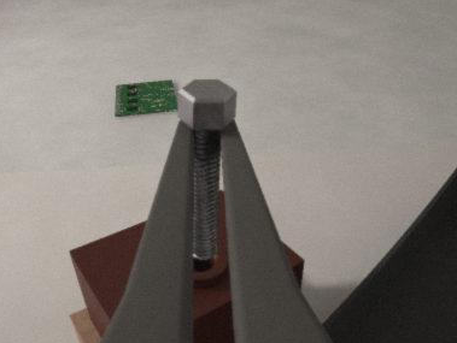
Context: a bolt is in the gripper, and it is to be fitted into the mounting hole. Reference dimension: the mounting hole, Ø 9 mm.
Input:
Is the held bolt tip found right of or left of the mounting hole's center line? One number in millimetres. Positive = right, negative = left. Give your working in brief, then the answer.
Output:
Bottom at (203, 251), mounting hole at (200, 259)
Gap along the axis ≈ 9.3 mm
Pushed straight in, it lands at (205, 272)
Its miss has a component of 3.3 px right
Scale that way ≈ 3.14 px/mm
Offset = 3.3 / 3.14 = 1.1 mm
So: 1.1

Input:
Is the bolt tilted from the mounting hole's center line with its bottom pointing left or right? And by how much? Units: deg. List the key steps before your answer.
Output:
Bottom at (203, 251)
50 mm back along its center line: (207, 103)
If it were straight, that would be at (194, 103)
The difference has a component of 12.5 px right
At about 4.06 px/mm, that's 12.5 / 4.06 = 3.1 mm
Its back end leans asin(3.1 / 50) = 4° that way, so its bottom points left
So: 4 degrees left

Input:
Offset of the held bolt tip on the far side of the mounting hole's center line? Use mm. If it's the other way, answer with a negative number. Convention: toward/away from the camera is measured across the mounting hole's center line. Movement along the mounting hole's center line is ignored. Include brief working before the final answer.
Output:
Bottom at (203, 251), mounting hole at (200, 259)
Gap along the axis ≈ 9.3 mm
Pushed straight in, it lands at (205, 272)
Its miss has a component of 13.1 px toward the camera
Scale that way ≈ 2.2 px/mm
Offset = 13.1 / 2.2 = 6.0 mm
So: -6.0
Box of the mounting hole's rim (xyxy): [187, 250, 214, 269]
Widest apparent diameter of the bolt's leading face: 25 px
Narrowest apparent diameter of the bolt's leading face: 17 px
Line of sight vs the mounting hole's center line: 45 degrees
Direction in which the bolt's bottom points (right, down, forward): [-0.04, 0.89, 0.46]
